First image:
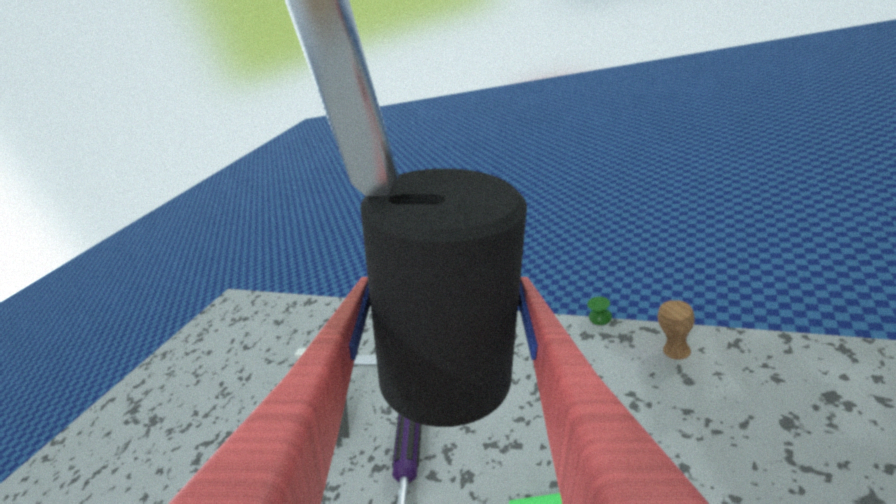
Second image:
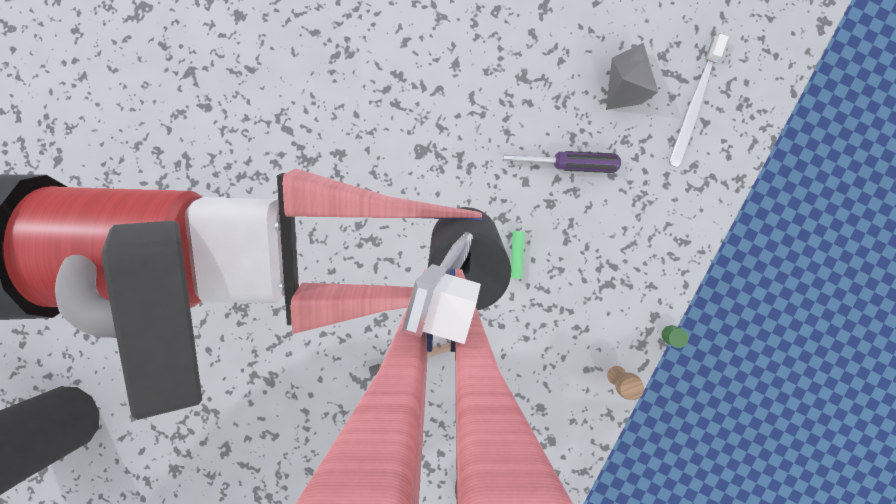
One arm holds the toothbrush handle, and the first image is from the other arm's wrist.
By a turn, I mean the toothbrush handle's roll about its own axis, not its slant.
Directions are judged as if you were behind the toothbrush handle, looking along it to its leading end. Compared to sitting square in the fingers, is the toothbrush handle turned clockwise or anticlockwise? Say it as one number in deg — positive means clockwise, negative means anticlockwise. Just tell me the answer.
+15.0
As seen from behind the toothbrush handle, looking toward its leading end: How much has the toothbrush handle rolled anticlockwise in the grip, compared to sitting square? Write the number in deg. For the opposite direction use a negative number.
-15.0
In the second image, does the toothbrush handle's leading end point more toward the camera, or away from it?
away
